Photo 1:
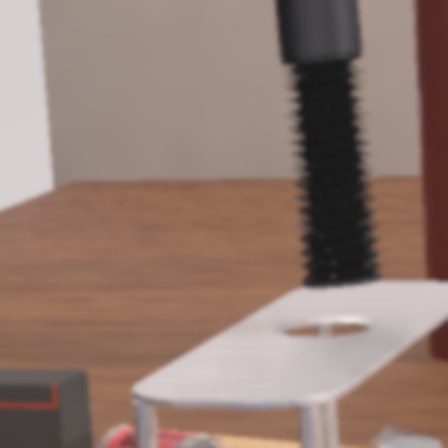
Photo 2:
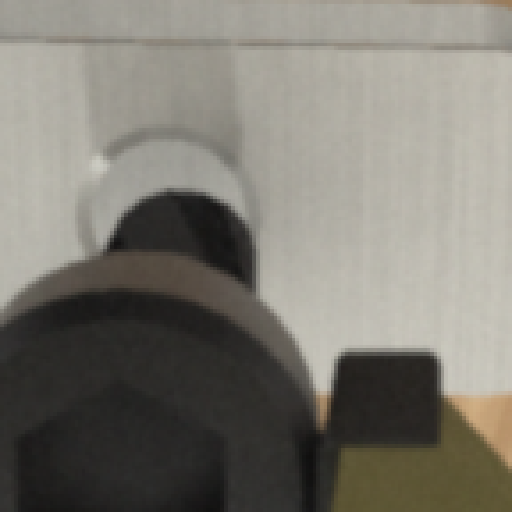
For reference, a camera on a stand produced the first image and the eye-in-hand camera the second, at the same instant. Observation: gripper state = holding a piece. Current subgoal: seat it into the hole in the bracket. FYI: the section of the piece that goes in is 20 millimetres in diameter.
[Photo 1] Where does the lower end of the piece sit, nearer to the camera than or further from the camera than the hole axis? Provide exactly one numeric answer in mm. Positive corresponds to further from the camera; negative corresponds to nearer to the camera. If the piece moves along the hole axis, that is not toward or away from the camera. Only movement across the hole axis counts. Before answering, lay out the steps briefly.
Photo 1: tip at (343, 283), hole at (326, 326)
Photo 2: tip at (181, 262), hole at (168, 217)
Let g be the gap along the axis, d the offset away from photo 1's camera, and s the offset to the right in photo 1
s ≈ 4.5 mm
In photo 1 it looks 9.8 mm out along the axis: 0.98 g + 0.19 d = 9.8
In photo 2 it looks 4.3 mm out along the axis: 0.23 g - 0.69 d + 0.68 s = 4.3
Solving: g = 9.7 mm, d = 1.4 mm
Answer: +1.4
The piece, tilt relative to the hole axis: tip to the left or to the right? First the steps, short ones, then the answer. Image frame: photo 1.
Tip at (343, 283)
50 mm back along its center line: (322, 67)
If it were straight, that would be at (332, 67)
The difference has a component of 9.7 px to the left
At about 4.34 px/mm, that's 9.7 / 4.34 = 2.2 mm
Its rear end leans asin(2.2 / 50) = 3° that way, so its tip points to the right
Answer: Right
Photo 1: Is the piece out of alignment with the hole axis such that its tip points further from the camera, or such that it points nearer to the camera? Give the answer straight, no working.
Nearer
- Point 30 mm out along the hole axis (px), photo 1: (319, 199)
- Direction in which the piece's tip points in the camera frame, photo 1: [0.10, 0.97, 0.23]
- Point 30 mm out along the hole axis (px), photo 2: (140, 269)
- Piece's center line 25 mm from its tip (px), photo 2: (172, 297)
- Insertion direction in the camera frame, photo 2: [-0.02, -0.27, 0.96]
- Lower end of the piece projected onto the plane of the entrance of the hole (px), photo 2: (189, 246)
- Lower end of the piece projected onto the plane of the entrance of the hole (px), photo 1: (345, 324)
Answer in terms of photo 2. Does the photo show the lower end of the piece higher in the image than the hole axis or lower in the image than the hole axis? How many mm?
3.9 mm lower
